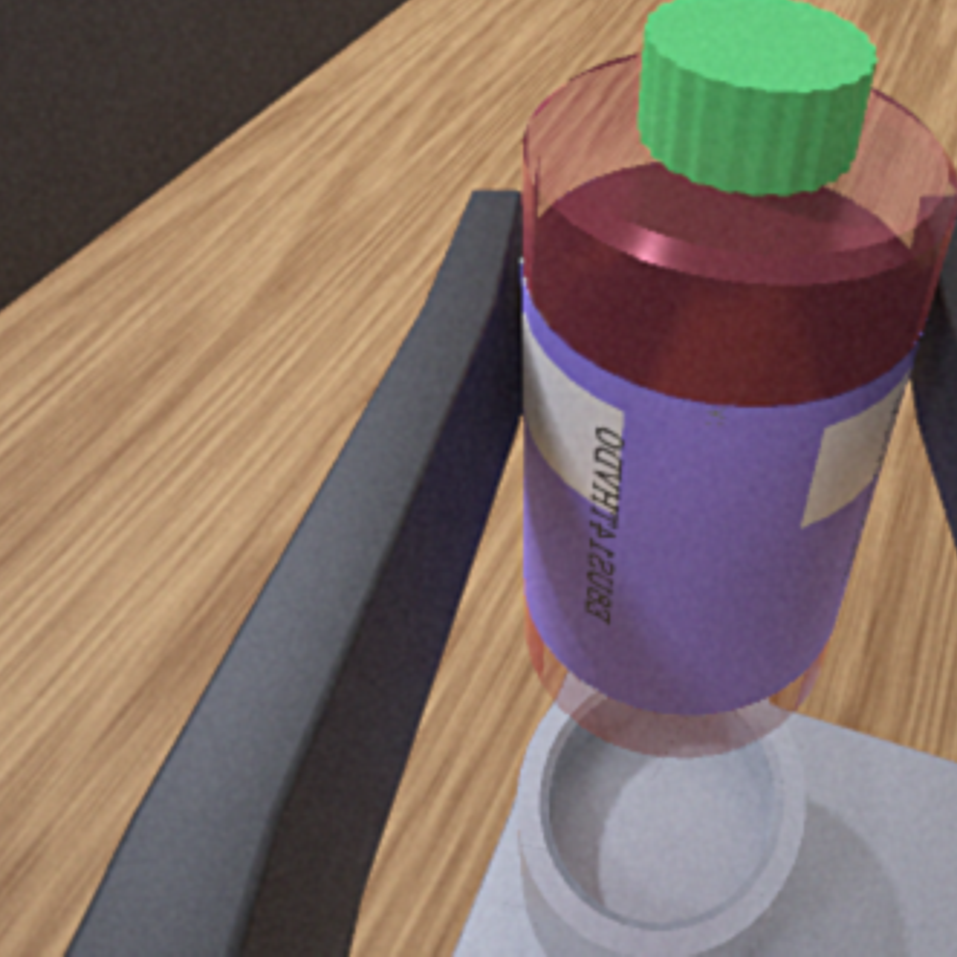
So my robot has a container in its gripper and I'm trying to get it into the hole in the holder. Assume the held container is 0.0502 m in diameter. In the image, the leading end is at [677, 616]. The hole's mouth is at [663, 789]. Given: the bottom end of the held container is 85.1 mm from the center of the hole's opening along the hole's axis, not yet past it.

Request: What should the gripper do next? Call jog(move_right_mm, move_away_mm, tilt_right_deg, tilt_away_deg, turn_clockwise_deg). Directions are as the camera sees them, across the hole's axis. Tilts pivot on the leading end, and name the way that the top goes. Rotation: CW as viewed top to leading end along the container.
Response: jog(2.8, 4.3, 1, -6, 0)
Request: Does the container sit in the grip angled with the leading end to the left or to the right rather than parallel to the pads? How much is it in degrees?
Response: 6 degrees left
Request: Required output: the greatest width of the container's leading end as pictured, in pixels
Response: 278
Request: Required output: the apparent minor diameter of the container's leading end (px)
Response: 242
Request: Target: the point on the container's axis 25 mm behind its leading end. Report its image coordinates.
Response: [692, 518]
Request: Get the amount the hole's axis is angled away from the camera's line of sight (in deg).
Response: 20
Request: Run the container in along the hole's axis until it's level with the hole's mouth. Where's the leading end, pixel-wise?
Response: [647, 807]
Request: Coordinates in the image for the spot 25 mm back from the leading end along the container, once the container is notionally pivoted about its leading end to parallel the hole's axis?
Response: [691, 533]
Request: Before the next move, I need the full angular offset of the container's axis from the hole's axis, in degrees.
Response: 6
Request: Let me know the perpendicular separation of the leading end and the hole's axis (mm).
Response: 5.1
